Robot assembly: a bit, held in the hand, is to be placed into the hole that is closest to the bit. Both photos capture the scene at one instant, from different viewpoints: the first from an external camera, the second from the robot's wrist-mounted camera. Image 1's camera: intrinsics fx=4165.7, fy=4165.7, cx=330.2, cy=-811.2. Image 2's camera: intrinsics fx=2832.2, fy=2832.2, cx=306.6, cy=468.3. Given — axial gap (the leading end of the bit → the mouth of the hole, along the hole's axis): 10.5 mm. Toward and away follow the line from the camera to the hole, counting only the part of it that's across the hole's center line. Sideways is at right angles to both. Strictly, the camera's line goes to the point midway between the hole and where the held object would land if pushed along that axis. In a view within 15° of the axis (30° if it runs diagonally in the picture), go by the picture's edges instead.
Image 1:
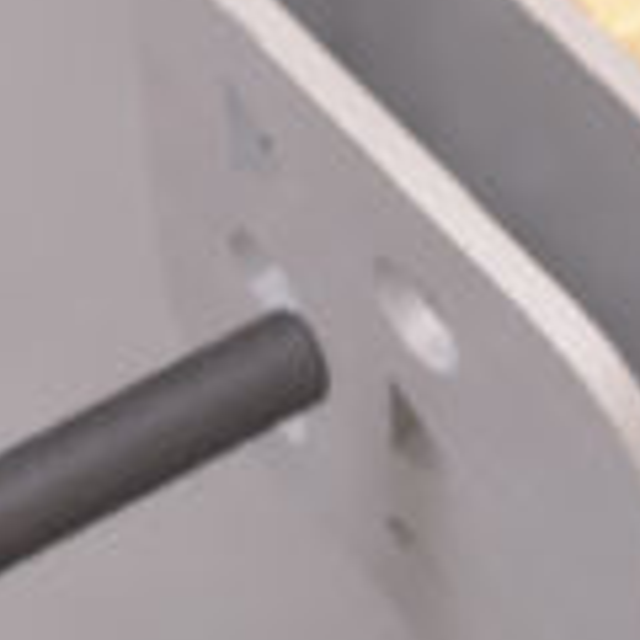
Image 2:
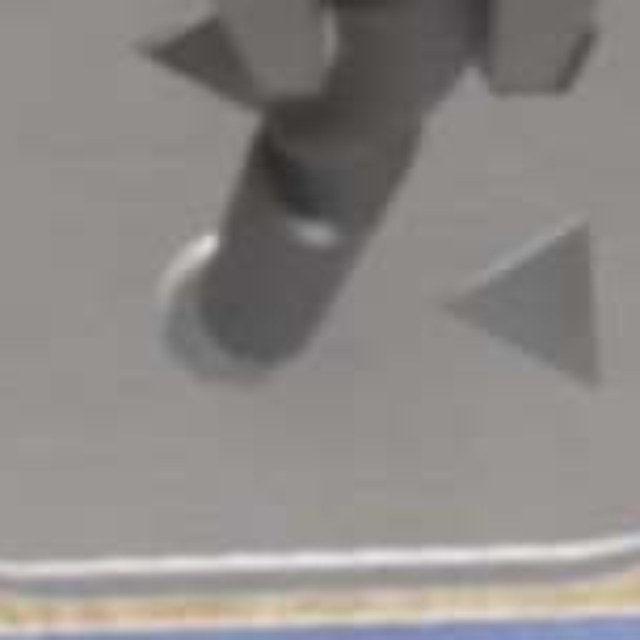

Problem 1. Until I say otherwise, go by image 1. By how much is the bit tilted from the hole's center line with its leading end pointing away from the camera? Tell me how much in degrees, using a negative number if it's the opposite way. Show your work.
If it were straight, the bit would be seen about 72° from end-on
It's seen about 76° from end-on
Its back end leans 76 - 72 = 4° further from the camera, so its leading end points nearer to the camera
Final answer: -4
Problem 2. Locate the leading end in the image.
(310, 349)
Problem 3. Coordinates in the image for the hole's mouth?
(413, 315)
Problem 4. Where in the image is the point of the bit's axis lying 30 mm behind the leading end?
(29, 498)
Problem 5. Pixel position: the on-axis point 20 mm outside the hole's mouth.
(249, 434)
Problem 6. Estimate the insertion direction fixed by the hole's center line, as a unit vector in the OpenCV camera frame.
[0.78, -0.44, 0.45]
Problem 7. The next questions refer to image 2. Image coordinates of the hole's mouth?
(234, 311)
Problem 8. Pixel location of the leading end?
(259, 304)
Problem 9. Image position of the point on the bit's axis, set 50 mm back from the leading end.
(346, 117)
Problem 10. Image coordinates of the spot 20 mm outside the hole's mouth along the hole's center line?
(218, 254)
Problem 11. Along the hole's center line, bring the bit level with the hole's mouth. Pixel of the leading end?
(266, 331)
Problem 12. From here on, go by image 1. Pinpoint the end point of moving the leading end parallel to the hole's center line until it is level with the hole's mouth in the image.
(396, 287)
